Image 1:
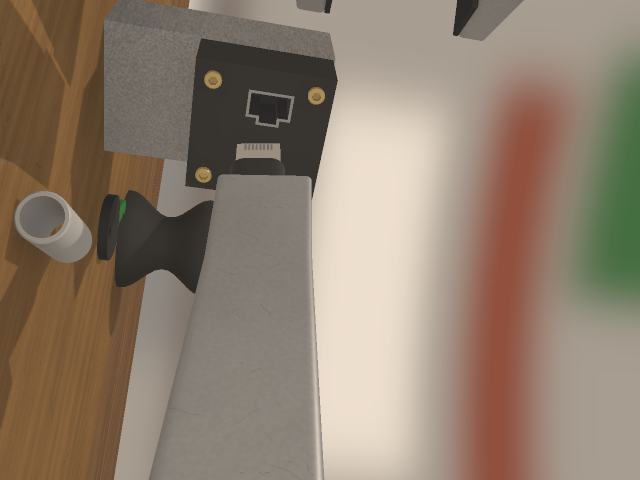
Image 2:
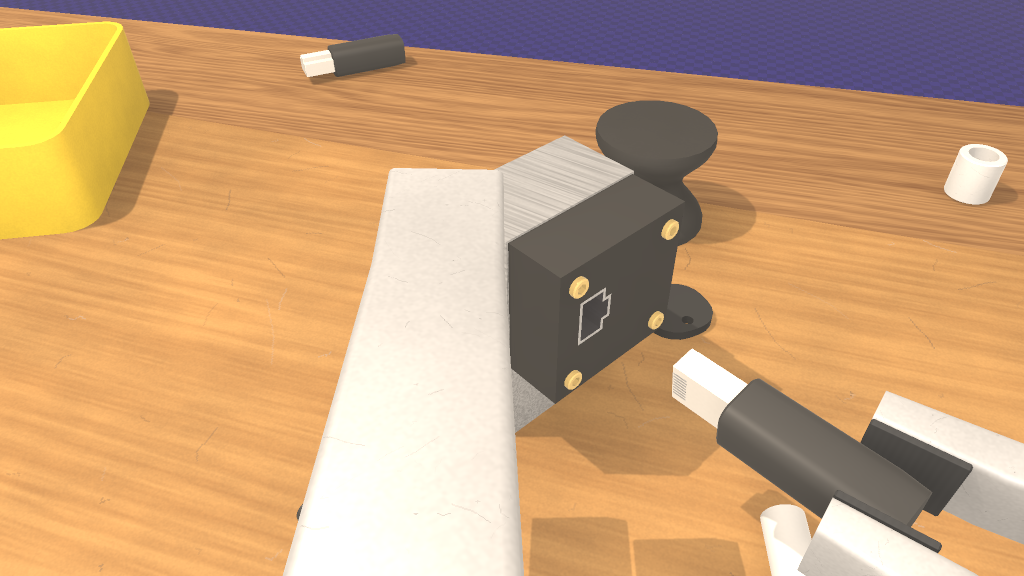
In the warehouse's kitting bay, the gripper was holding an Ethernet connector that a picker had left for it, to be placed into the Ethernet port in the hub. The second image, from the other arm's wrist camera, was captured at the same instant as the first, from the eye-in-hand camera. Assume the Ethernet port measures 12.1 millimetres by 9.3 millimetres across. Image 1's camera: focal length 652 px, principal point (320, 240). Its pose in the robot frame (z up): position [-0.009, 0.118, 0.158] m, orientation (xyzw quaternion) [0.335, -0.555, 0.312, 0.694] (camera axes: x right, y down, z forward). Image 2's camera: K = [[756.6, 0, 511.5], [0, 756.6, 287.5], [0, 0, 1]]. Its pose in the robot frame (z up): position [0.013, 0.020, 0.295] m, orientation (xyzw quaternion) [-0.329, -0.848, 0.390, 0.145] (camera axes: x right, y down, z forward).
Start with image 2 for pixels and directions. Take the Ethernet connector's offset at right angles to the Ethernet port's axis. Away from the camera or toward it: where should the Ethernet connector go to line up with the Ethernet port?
Toward it
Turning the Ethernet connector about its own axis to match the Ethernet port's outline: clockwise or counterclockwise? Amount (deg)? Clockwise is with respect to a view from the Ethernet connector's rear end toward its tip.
9 degrees clockwise
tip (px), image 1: (259, 154)
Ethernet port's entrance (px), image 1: (269, 106)
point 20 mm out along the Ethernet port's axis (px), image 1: (269, 136)
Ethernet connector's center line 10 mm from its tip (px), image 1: (258, 172)
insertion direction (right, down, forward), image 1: [-0.06, -0.58, 0.81]
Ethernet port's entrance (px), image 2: (591, 316)
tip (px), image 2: (681, 372)
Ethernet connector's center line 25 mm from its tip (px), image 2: (776, 437)
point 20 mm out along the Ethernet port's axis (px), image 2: (656, 361)
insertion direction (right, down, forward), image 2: [-0.67, -0.48, 0.57]
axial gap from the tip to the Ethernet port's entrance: 24.8 mm
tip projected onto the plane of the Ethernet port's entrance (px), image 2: (600, 317)
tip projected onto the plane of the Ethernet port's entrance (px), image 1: (260, 115)
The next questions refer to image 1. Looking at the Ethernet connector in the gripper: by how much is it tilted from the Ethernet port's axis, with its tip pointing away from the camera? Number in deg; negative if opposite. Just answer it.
0
